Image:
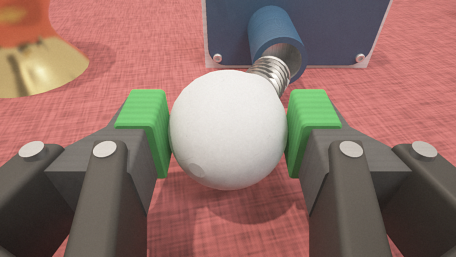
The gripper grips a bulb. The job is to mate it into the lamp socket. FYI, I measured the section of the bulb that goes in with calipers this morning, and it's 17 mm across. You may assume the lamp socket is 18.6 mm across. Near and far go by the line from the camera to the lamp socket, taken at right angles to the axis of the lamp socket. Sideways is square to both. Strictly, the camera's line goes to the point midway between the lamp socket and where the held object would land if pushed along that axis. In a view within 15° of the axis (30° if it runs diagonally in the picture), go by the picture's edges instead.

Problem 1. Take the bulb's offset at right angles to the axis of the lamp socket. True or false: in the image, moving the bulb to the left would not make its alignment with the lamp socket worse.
False
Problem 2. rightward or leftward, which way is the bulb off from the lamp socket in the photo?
leftward
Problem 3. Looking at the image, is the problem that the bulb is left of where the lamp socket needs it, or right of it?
It's left of it.
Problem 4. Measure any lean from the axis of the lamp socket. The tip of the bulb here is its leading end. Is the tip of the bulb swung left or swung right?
It's swung right.
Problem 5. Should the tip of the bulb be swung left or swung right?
It should be swung left.
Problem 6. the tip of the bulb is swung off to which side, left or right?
right
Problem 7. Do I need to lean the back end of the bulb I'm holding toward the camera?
No.
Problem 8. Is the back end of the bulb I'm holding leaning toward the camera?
Yes.
